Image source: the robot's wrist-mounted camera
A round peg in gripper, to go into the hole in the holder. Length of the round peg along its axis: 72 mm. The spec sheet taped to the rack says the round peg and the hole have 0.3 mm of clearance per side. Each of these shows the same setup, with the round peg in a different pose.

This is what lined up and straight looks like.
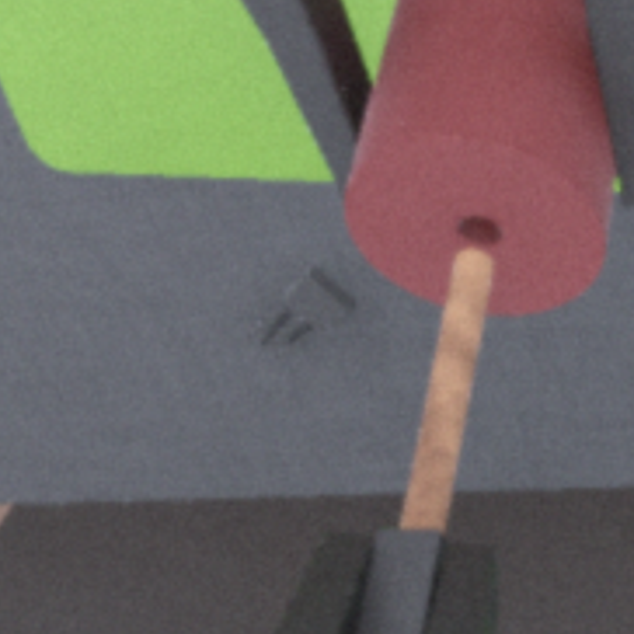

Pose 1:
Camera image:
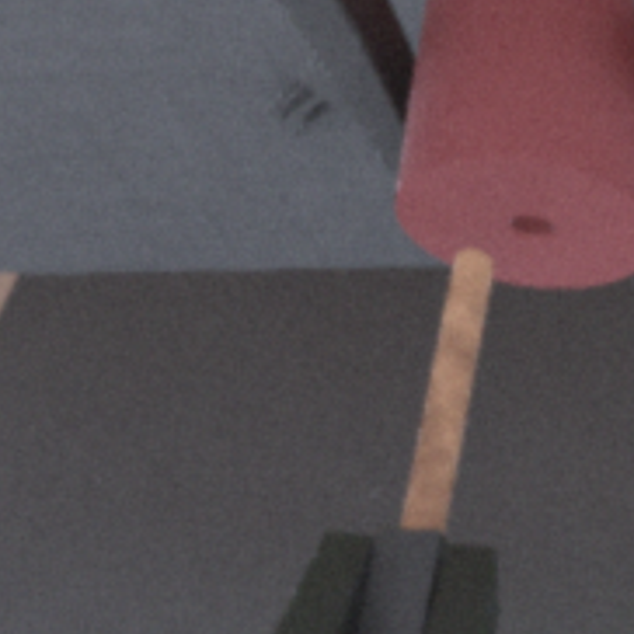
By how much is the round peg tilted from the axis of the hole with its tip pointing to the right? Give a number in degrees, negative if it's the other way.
2
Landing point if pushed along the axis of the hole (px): (479, 226)

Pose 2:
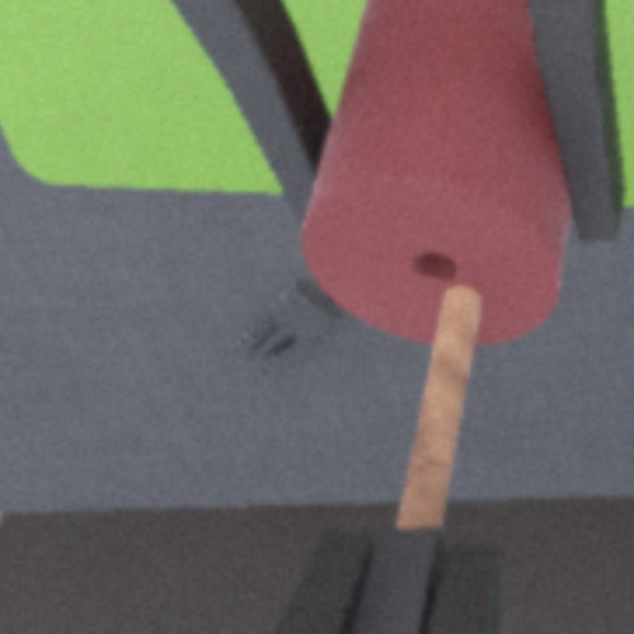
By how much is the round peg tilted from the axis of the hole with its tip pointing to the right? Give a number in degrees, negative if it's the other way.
0
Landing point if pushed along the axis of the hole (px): (466, 283)

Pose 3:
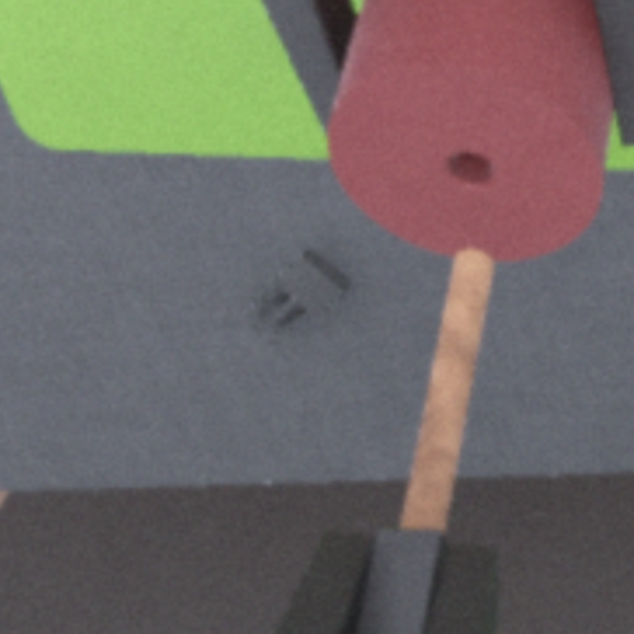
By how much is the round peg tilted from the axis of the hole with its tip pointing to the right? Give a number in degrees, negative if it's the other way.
0
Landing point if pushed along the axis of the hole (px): (481, 229)

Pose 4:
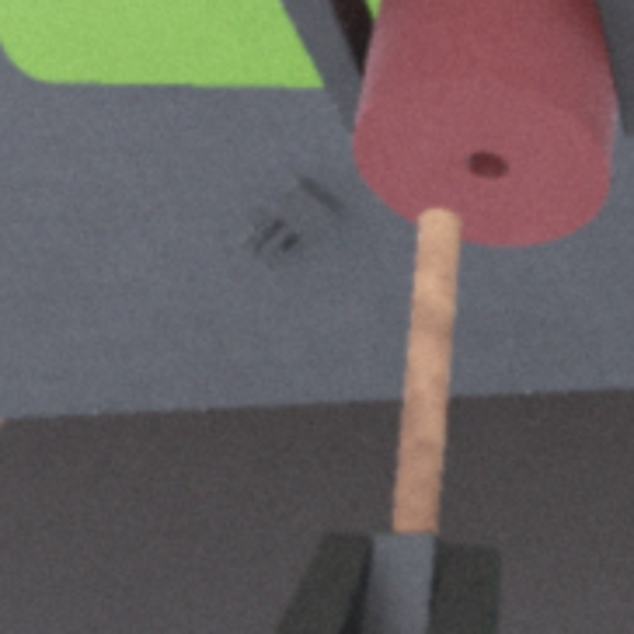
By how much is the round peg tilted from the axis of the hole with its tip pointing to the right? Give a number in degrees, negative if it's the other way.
-3
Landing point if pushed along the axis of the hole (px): (456, 120)

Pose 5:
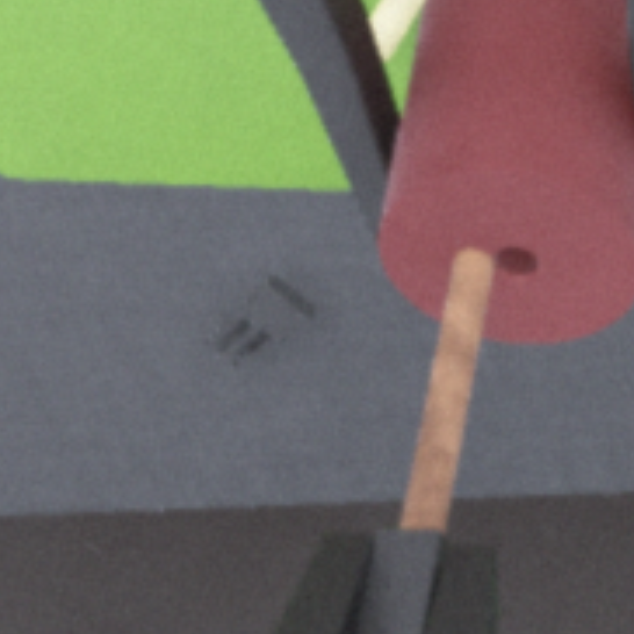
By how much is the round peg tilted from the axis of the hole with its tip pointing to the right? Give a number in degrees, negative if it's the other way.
2
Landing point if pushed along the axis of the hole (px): (474, 260)

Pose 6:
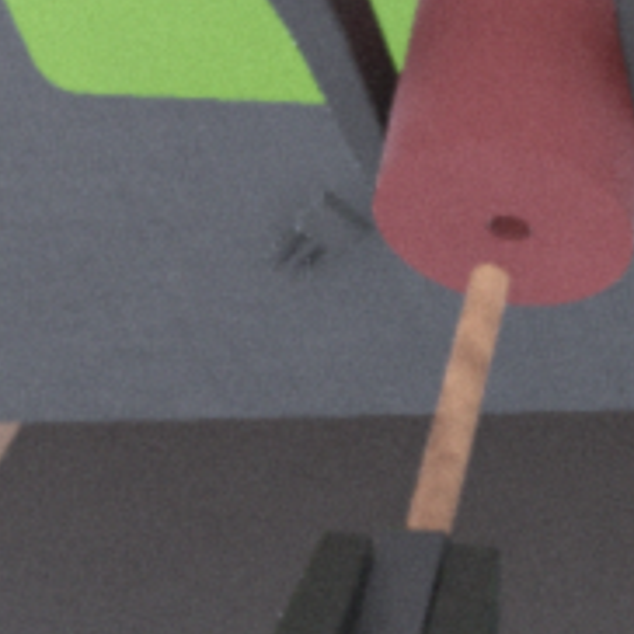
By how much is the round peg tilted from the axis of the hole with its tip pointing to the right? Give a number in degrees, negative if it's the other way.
3
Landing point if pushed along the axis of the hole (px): (496, 242)

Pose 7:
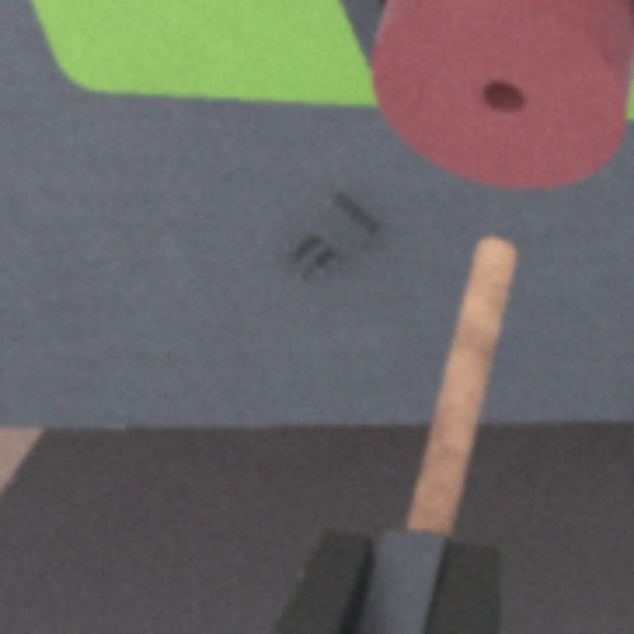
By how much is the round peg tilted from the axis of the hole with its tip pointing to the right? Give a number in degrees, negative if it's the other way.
1
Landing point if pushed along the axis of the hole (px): (525, 118)
